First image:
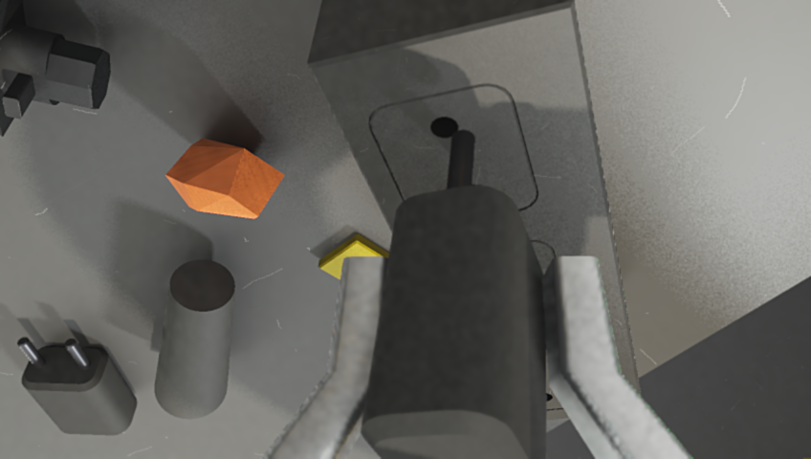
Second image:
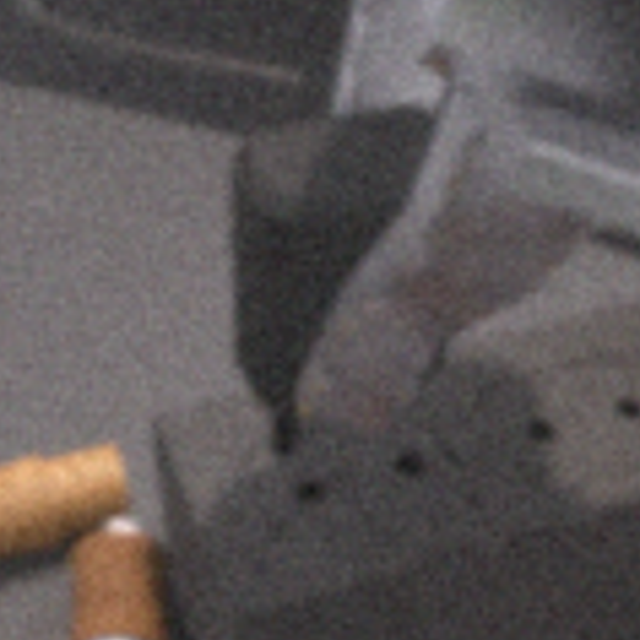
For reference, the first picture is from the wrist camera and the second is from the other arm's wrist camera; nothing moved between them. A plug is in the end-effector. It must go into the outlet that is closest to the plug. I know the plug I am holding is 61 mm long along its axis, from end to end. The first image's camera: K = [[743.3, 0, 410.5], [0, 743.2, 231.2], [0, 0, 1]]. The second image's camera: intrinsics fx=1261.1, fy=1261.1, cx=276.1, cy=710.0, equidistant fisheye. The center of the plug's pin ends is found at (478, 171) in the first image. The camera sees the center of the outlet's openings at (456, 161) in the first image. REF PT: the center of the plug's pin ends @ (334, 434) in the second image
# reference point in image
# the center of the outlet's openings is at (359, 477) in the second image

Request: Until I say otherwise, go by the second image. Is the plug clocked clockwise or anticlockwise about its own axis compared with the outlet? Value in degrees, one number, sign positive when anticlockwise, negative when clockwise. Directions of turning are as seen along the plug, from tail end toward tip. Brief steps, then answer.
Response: Across its tip, its midline runs from (272, 453) to (394, 416)
Matched to the outlet, that would run from (271, 450) to (396, 418)
So it's rolled about 3° anticlockwise
Answer: 3
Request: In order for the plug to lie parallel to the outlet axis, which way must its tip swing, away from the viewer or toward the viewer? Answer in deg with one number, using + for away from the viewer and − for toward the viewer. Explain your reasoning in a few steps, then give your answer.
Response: If it were straight, the plug would be seen about 44° from end-on
It's seen about 41° from end-on
Its tail end leans 44 - 41 = 3° toward the viewer, so its tip points away from the viewer
Answer: -3
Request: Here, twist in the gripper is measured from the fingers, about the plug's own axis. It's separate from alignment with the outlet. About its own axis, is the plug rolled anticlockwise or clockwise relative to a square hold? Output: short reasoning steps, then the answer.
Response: Across its tip, its midline runs from (272, 453) to (394, 416)
Square in the fingers, that would run from (267, 435) to (401, 433)
So it's rolled about 21° anticlockwise
Answer: Anticlockwise
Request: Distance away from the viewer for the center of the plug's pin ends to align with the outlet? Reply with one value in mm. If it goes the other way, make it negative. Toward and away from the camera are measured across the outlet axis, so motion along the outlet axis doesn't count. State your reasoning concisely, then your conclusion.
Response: The second image: tip at (334, 434), outlet at (359, 477)
The first image: tip at (478, 171), outlet at (456, 161)
Let g be the gap along the axis, d the offset away from the second image's camera, and s the offset to the right in the second image
s ≈ -4.7 mm
In the second image it looks 7.3 mm out along the axis: 0.67 g + 0.74 d + 0.01 s = 7.3
In the first image it looks 4.2 mm across the axis (right is positive): 0.99 d - 0.14 s = 4.2
Solving: g = 7.0 mm, d = 3.6 mm
Answer: -3.6
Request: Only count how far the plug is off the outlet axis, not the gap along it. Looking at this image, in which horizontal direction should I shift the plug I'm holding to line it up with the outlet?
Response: To the right.
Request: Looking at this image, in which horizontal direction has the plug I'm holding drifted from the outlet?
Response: To the left.
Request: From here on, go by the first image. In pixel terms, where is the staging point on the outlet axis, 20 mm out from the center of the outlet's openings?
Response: (455, 235)
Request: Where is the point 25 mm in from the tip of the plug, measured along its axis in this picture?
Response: (471, 274)
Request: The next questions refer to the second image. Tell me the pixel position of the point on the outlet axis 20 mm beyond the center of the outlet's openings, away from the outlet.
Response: (364, 396)
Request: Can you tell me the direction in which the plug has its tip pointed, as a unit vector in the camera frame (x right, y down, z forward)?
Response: [-0.02, 0.47, 0.88]
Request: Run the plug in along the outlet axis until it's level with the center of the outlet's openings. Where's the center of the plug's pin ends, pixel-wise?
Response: (333, 461)
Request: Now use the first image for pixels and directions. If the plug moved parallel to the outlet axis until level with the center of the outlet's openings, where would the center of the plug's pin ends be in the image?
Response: (478, 146)
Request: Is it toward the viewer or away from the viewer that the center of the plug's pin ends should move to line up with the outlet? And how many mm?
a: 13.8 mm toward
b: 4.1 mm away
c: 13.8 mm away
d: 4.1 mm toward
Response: b
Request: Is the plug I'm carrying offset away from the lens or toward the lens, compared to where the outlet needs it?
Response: It's offset toward the lens.
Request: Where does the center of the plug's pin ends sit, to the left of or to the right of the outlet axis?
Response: Right
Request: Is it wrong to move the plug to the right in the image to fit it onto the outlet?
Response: Yes
